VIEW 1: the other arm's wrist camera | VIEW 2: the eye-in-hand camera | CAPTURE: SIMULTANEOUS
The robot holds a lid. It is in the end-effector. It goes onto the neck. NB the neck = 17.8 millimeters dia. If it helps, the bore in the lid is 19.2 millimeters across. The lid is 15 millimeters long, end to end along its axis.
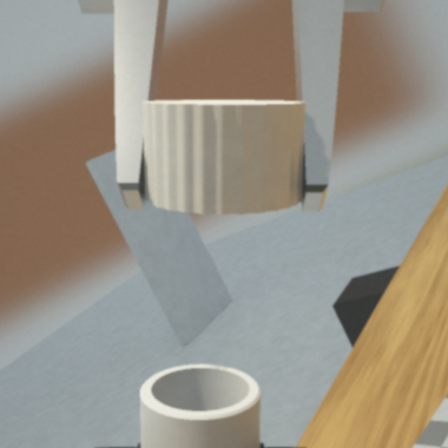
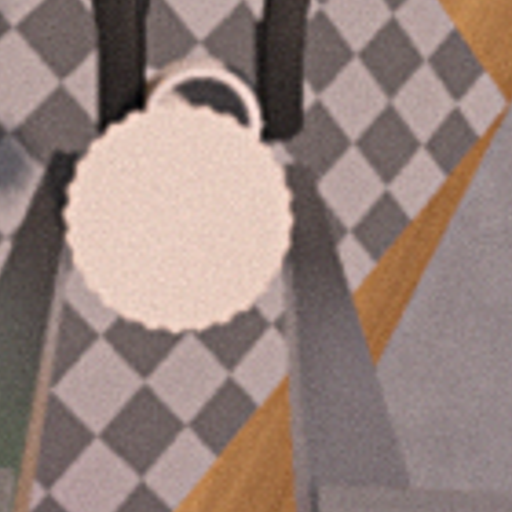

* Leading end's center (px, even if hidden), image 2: (178, 216)

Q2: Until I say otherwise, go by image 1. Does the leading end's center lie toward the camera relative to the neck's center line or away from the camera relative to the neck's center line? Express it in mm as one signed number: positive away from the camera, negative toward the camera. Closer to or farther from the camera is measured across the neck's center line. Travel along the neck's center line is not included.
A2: 12

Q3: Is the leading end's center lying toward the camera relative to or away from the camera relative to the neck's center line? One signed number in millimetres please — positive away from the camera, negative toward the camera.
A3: 12

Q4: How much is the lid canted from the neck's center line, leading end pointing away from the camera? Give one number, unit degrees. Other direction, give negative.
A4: 4

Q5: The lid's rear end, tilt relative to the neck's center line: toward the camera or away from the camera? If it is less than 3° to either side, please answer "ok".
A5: Toward
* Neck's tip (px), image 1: (200, 387)
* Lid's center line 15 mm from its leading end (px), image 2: (178, 217)
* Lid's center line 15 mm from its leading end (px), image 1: (223, 102)
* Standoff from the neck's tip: 27 mm
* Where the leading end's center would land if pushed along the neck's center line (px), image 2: (178, 202)
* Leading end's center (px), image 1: (223, 197)
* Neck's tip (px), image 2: (202, 124)
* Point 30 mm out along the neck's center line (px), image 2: (208, 121)
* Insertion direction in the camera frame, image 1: [0.00, 0.99, 0.16]
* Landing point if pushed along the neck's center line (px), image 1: (222, 356)
